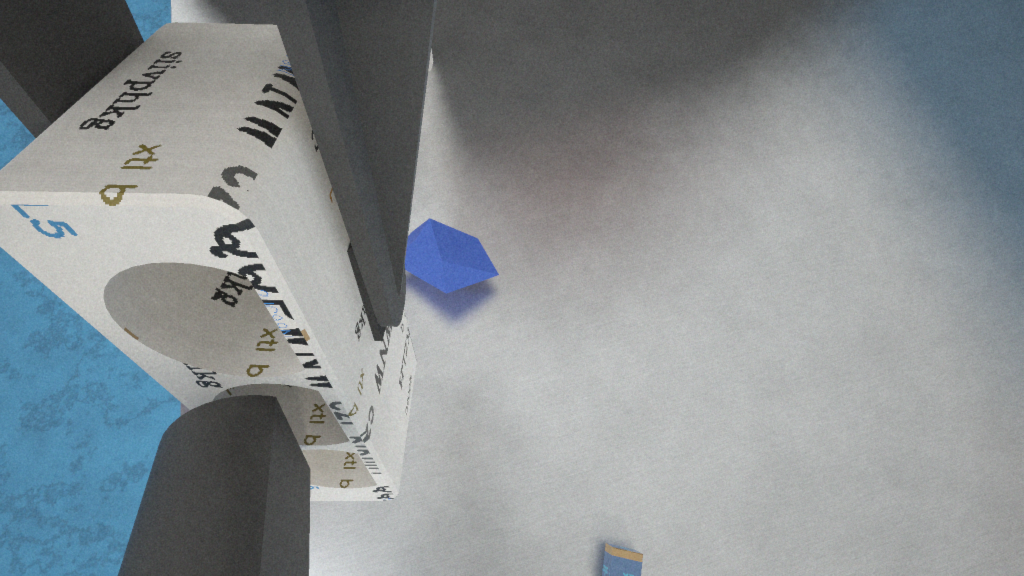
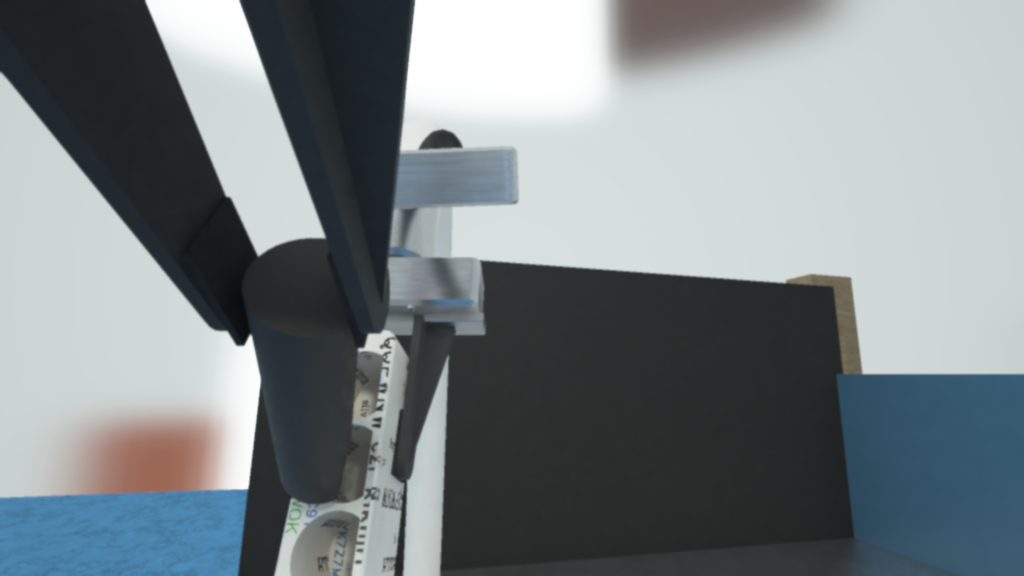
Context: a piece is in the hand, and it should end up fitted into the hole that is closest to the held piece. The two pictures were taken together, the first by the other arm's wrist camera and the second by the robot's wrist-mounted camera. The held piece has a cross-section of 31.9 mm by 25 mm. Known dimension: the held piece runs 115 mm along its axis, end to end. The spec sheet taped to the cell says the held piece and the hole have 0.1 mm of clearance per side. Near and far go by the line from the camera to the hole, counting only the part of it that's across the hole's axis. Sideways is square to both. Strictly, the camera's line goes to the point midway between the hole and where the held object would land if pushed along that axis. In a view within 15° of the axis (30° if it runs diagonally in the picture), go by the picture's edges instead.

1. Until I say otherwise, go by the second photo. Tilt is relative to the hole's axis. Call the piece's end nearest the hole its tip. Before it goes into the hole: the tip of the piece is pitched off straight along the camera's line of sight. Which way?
Away from the lens
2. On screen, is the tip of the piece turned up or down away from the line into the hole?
down
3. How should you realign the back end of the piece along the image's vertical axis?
Tilt it down
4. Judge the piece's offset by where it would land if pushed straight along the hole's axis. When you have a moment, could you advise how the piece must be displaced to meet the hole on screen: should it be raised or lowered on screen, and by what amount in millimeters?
Raised, 4.3 mm
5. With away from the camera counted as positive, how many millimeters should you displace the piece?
-7.1 mm
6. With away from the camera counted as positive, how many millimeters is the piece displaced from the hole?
7.1 mm
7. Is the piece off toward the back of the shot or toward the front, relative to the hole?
Toward the back
